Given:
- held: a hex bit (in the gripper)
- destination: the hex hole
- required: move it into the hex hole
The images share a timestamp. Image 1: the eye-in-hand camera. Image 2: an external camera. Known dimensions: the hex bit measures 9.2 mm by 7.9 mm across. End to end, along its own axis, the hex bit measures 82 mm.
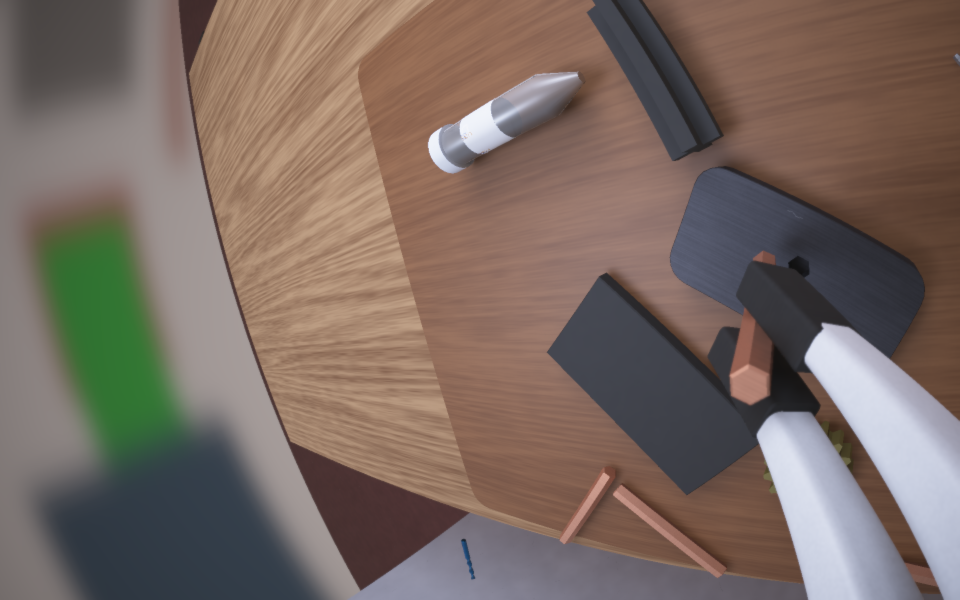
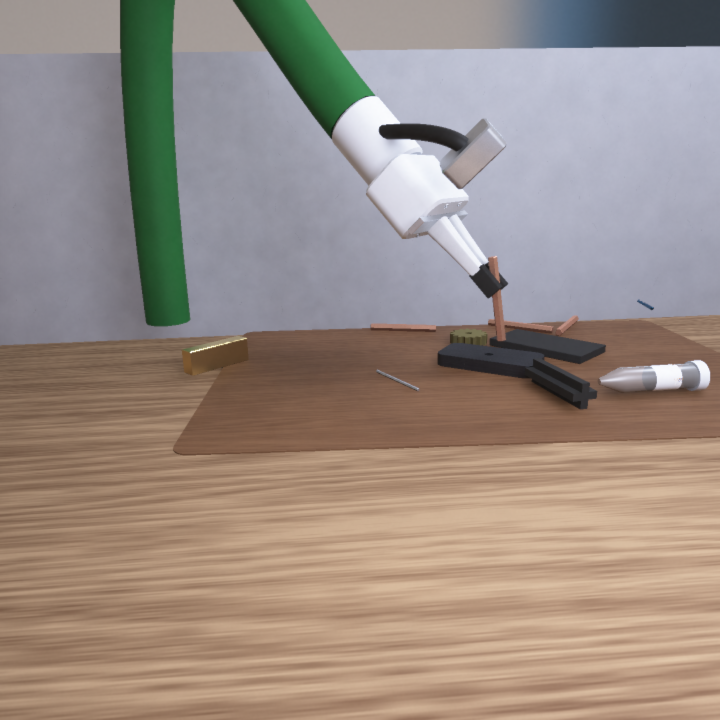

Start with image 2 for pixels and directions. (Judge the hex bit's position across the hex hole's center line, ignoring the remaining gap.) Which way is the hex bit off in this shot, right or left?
It's off to the right.

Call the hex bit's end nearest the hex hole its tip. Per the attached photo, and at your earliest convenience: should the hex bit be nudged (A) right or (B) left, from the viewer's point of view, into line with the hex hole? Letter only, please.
B

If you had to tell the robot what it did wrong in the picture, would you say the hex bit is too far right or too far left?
I'd say it's too far right.

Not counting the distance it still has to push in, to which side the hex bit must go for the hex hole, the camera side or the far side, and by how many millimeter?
To the far side, 4 mm.

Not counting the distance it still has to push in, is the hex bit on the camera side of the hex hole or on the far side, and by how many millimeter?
On the camera side, 4 mm.

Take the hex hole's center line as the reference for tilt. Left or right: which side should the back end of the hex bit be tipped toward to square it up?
Right

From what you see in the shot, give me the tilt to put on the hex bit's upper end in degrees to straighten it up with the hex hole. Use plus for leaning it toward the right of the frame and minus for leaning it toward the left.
8°

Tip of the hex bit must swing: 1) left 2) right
1

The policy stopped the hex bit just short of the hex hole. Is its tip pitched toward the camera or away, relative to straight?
Its tip is pitched toward the camera.
